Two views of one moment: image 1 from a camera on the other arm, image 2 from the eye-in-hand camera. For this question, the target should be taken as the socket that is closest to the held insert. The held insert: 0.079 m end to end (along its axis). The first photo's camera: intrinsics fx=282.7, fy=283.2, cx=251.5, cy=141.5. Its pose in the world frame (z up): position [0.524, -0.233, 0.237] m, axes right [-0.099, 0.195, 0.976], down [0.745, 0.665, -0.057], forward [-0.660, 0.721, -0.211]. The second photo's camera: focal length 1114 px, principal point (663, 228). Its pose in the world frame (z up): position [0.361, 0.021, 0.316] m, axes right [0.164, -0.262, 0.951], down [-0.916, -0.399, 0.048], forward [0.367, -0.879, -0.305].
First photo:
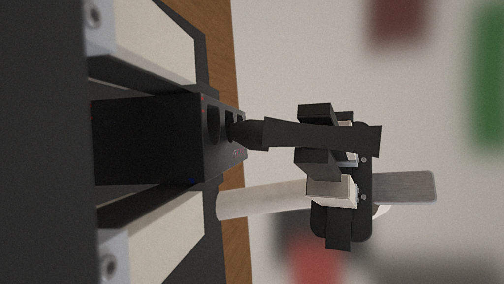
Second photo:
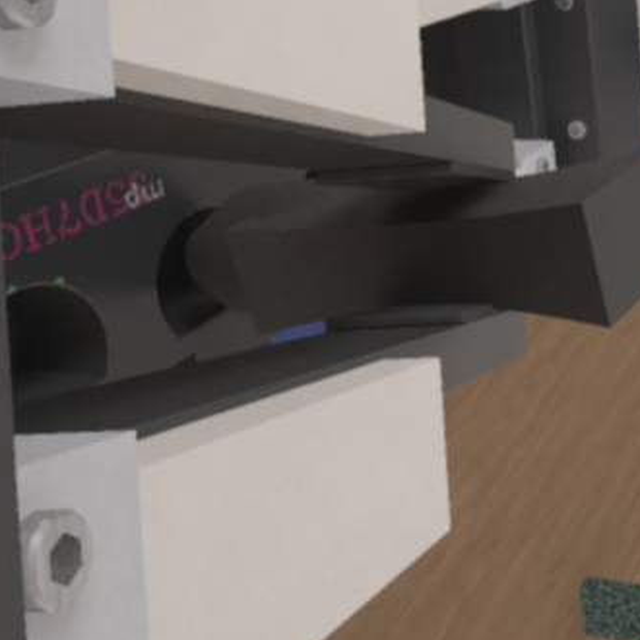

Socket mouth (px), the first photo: (229, 123)
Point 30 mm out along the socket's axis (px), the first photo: (281, 120)

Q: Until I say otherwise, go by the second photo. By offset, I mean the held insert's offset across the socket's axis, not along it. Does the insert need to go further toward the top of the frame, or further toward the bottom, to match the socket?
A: Further toward the bottom
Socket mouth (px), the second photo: (213, 276)

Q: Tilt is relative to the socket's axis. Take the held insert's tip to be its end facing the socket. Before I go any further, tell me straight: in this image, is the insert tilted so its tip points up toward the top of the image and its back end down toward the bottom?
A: No

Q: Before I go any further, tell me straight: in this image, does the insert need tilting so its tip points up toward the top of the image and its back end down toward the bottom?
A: Yes
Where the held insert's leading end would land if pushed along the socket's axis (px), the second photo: (208, 256)
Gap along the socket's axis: 0.9 mm
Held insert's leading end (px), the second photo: (213, 256)

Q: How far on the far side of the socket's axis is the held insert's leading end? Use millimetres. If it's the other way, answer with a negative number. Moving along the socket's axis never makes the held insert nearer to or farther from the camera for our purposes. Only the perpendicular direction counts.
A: -1.5
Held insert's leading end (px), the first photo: (231, 129)
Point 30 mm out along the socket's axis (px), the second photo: (363, 291)
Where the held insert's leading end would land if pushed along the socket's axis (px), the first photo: (230, 129)
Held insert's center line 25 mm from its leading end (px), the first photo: (274, 132)
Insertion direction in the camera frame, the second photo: [-0.93, -0.06, 0.37]

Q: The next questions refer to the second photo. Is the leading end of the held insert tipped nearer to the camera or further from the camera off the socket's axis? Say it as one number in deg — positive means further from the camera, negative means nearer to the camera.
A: 5

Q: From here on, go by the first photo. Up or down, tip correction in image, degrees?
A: Down 8°

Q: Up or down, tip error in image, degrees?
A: Up 8°

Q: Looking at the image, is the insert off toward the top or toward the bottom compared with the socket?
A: It's off toward the bottom of the image.

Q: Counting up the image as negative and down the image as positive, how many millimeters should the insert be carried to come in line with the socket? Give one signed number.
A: -3.5 mm
